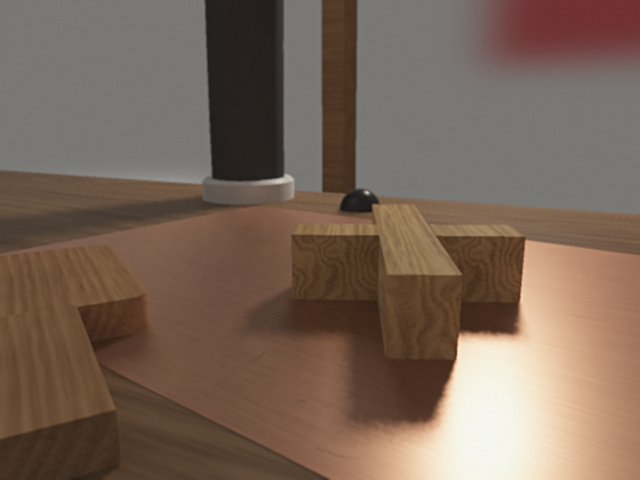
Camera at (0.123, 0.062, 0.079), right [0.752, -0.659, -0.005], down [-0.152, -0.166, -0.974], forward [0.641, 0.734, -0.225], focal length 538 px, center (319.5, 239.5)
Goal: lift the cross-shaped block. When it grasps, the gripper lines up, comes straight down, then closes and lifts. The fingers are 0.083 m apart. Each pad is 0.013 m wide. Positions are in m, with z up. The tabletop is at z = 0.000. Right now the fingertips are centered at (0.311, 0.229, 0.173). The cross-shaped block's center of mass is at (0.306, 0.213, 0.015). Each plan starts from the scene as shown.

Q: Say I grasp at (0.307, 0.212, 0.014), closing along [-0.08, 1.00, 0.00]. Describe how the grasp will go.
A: It's held firmly, and lifts cleanly.

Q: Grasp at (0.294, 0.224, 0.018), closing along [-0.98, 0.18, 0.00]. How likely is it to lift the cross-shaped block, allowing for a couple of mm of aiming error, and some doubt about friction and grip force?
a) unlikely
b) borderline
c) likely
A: c

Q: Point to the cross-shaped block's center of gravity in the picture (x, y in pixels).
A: (403, 261)

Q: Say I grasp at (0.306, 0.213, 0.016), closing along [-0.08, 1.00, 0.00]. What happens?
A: It's held firmly, and lifts cleanly.

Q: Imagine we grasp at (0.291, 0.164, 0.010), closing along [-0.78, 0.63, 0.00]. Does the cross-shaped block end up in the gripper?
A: Yes.

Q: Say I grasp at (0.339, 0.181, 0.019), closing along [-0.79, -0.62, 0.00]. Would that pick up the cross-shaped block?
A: Yes.

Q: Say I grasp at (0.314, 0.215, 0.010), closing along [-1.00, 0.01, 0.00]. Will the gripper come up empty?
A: No.
